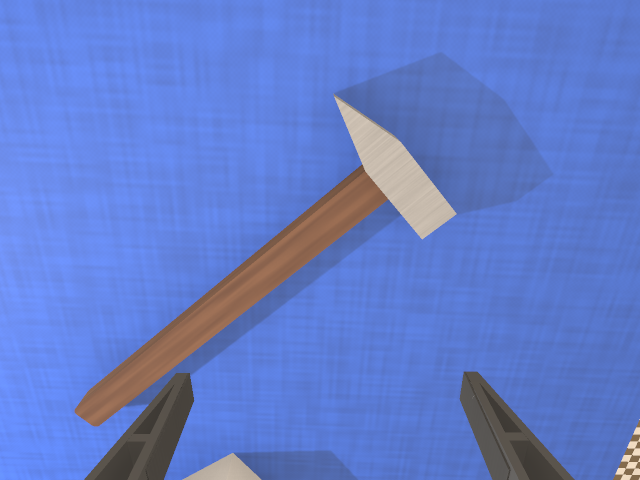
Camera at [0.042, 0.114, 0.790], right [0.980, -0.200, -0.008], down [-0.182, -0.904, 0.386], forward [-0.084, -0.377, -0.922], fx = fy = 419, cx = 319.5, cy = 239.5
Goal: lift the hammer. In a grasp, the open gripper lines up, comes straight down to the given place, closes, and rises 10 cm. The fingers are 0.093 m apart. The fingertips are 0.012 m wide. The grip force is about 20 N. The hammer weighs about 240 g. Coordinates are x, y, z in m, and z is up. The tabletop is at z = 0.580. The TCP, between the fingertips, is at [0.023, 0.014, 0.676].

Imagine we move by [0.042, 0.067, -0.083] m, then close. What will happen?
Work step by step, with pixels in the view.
Open fingertips: [284, 132] and [487, 130]
Their height above the table: 0.013 m
Way in: clear.
The fingers overlap it by 0.007 m from their tips.
Width at the pads: 0.025 m
Once gripped, the pads press on it about 15° from head-on.
Weight: about 240 g
Center of mass: [363, 197], 0.032 m horizontally from the middle of where it's gripped
The pads can hold that.
Answer: It's held firmly, and lifts cleanly.
